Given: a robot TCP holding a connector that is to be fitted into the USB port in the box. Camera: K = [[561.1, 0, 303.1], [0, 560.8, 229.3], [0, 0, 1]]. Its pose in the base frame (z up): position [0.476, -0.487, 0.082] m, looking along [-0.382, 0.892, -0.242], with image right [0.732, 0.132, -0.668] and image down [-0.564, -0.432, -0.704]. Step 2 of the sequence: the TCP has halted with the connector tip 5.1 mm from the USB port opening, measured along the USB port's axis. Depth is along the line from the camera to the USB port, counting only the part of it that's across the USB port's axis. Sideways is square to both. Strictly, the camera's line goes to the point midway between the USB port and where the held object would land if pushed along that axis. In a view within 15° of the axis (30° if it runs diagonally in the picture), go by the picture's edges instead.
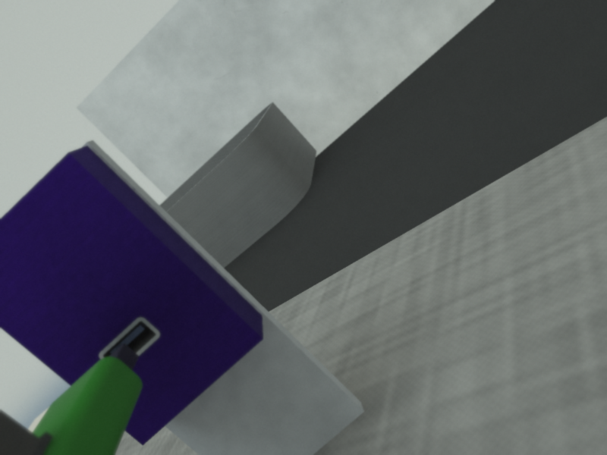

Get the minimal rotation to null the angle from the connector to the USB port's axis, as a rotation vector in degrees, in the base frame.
[1, 0, 1]
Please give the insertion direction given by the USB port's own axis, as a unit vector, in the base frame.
[-0.30, 0.96, 0.00]
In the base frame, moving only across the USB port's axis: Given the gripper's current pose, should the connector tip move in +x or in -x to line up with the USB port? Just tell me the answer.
+x
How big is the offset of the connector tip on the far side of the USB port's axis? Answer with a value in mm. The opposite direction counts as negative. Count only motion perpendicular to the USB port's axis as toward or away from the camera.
3
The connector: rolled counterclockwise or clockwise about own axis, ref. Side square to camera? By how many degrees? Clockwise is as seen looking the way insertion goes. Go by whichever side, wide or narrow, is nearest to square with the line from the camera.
clockwise, 18.4 degrees
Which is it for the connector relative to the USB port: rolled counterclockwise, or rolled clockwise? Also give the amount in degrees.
clockwise, 0.3 degrees
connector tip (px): [112, 366]
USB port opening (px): [129, 345]
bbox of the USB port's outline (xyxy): [102, 320, 156, 369]
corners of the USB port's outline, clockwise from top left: [102, 355], [141, 320], [156, 334], [118, 369]
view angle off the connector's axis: 31.5 degrees
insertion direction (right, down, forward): [-0.09, -0.25, 0.96]
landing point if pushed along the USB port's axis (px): [118, 355]
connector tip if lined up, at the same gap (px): [124, 355]
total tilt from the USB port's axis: 1.5 degrees
